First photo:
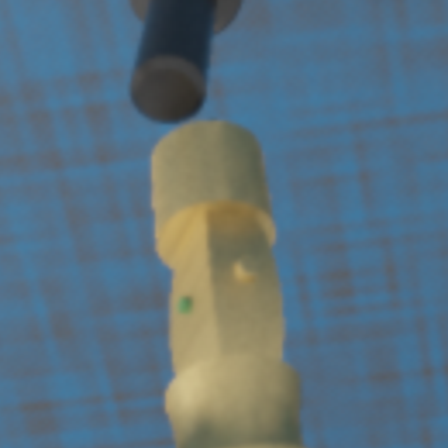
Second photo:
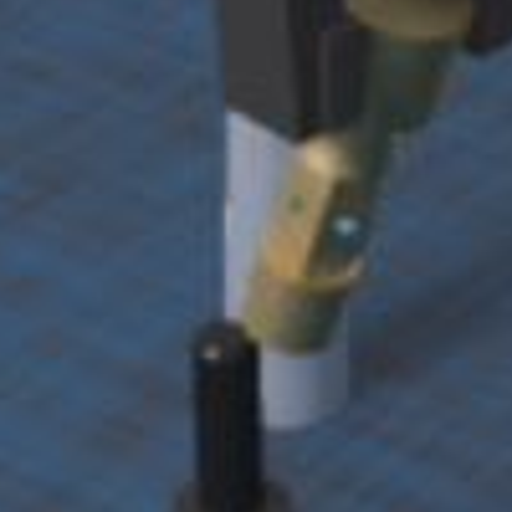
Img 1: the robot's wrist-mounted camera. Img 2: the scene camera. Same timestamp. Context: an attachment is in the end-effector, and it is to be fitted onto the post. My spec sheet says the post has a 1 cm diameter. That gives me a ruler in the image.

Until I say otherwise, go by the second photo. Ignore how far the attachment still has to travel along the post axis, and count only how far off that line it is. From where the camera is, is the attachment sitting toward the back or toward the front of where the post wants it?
front

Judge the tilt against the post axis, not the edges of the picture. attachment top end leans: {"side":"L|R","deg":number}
{"side":"R","deg":16}

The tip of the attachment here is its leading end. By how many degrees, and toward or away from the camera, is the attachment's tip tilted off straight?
6 degrees, away from the camera.

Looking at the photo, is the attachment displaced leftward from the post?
No
